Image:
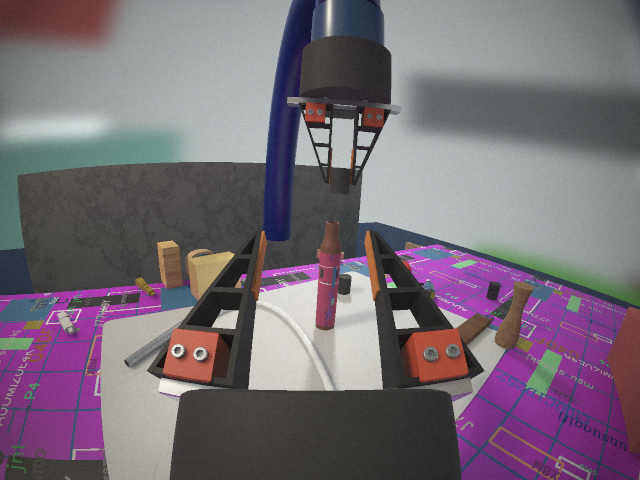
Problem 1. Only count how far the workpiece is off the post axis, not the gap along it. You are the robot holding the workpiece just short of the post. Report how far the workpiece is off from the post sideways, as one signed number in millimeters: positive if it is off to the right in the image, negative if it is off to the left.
+4 mm
